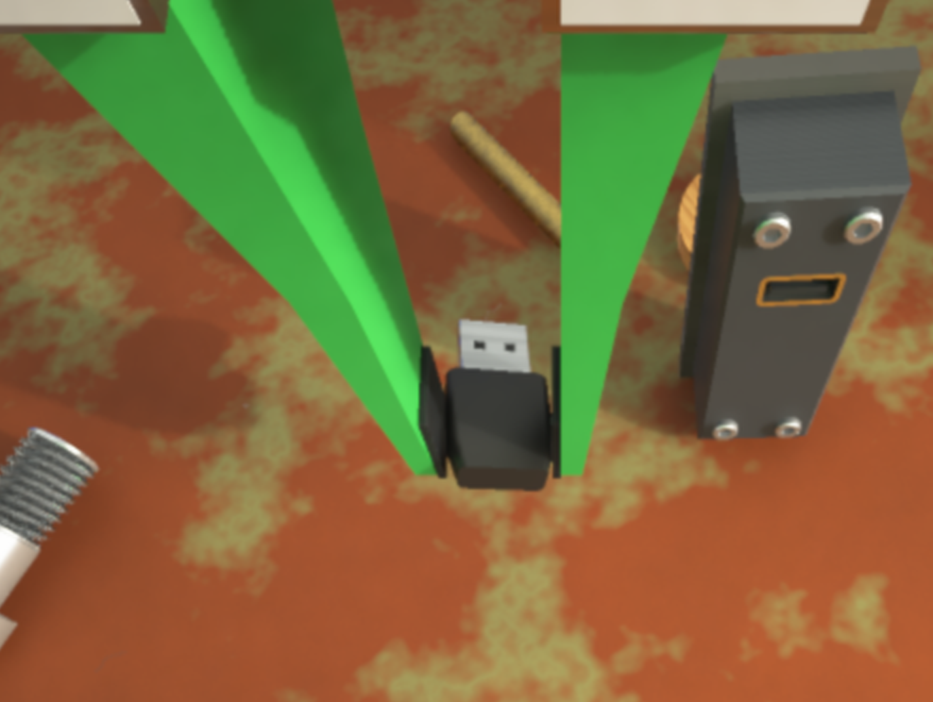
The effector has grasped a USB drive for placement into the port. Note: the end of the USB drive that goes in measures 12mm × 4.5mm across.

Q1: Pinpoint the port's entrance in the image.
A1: (800, 290)
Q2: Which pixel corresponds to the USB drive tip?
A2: (491, 331)
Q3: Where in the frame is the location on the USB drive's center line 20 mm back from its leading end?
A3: (498, 421)
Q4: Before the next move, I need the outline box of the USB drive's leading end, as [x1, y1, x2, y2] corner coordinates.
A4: [456, 318, 526, 343]
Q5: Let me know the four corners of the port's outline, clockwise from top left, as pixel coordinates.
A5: (766, 281), (841, 277), (833, 299), (760, 302)
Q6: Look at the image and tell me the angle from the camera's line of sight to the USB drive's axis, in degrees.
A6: 45
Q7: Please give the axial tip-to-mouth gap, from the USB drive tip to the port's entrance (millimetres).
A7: 2.5
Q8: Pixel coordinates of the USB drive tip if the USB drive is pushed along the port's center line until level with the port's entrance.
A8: (491, 320)
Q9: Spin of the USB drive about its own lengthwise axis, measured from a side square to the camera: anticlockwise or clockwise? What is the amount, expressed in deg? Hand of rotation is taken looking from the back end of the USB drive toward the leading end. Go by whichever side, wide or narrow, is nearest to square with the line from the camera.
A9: 10° clockwise
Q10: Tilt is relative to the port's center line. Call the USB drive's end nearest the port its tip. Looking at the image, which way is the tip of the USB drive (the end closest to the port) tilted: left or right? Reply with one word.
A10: left
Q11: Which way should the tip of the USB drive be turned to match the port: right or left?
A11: Right
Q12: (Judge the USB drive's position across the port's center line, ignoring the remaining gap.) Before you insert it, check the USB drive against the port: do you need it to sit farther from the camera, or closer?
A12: Closer
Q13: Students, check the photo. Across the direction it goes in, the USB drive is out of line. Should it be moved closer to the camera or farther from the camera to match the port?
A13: Closer
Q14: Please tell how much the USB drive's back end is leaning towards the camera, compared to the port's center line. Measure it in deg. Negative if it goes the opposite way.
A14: 3
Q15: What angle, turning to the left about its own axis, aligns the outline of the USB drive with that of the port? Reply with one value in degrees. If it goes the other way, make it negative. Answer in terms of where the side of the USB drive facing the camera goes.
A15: 16
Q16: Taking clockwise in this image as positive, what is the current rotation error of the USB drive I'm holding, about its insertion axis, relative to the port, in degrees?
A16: +16°
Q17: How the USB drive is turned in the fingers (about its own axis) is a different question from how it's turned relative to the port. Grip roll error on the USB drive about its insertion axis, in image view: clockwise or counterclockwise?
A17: clockwise
